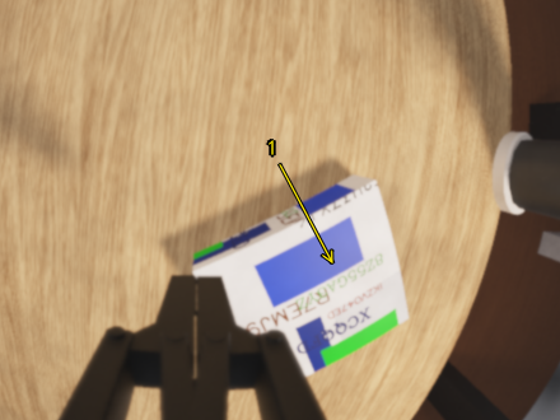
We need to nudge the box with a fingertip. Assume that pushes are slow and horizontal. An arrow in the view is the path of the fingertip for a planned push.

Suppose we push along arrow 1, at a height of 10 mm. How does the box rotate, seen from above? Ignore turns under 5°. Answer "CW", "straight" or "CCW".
CW
